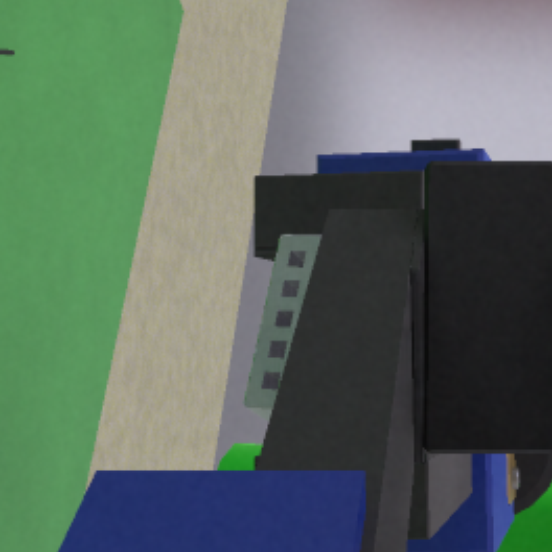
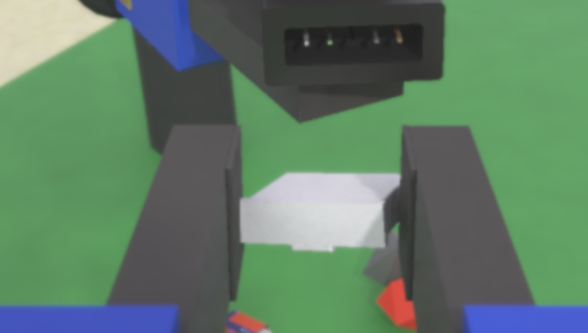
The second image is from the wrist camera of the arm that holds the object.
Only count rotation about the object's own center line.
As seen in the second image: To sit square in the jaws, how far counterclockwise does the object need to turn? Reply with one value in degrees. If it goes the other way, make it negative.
-4
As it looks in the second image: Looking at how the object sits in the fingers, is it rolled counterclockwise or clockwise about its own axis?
counterclockwise
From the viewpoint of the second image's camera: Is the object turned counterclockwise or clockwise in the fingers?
counterclockwise
